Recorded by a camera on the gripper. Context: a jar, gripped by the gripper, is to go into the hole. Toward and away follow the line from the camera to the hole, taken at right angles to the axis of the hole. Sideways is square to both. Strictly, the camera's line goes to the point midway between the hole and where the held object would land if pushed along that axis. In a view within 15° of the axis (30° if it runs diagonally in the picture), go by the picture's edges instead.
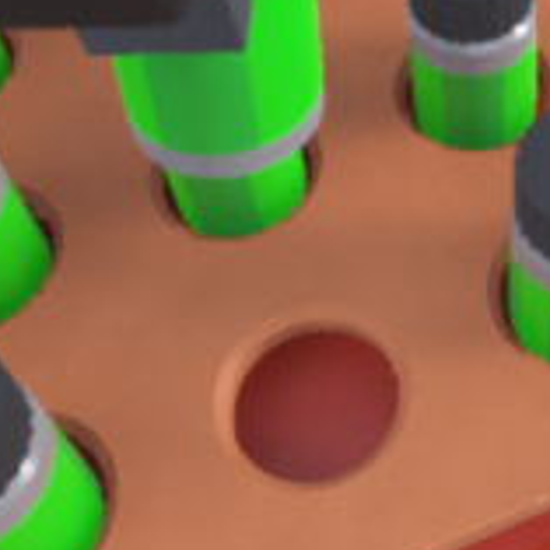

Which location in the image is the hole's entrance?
(312, 393)
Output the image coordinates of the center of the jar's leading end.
(229, 115)
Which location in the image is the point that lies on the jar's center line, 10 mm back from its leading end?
(220, 58)
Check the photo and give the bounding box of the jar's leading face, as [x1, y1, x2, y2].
[149, 60, 308, 175]
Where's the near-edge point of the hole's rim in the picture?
(337, 472)
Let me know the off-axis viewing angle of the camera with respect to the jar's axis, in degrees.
44°
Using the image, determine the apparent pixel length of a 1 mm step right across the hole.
6.4
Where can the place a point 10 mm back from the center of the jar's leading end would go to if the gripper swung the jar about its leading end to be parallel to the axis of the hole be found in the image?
(214, 65)
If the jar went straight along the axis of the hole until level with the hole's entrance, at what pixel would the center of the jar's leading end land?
(300, 343)
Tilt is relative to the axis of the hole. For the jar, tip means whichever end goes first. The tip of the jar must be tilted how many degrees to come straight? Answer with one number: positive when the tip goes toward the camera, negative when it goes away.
-5°
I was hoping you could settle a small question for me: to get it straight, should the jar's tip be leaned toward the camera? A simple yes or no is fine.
No
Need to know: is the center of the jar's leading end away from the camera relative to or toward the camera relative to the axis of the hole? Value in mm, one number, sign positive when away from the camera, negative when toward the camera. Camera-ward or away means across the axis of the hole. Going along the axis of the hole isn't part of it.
9.1
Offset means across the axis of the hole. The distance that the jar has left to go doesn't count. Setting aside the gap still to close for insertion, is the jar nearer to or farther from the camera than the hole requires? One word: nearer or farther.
farther
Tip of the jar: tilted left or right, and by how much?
Left by 5°
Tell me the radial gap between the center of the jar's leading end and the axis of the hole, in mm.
9.1 mm
